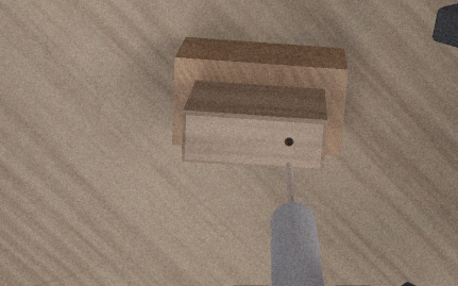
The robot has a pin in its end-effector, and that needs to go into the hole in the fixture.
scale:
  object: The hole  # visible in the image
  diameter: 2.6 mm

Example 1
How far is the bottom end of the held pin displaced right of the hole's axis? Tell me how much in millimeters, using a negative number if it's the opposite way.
0.0
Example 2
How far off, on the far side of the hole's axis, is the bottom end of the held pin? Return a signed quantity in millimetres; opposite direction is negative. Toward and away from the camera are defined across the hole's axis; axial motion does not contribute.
-0.3
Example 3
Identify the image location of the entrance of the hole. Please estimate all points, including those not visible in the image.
[288, 141]
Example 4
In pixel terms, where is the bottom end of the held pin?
[288, 162]
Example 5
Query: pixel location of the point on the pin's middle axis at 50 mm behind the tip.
[294, 244]
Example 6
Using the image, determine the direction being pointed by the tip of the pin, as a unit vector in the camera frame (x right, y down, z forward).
[-0.04, -0.32, 0.95]
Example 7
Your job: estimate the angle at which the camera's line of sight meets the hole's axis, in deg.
19.5 deg
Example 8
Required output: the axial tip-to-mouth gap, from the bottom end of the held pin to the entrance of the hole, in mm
17.6 mm
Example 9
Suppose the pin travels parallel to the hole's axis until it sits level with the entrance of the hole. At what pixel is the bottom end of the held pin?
[289, 140]
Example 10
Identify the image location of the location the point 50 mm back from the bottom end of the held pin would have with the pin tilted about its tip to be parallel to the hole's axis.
[285, 244]
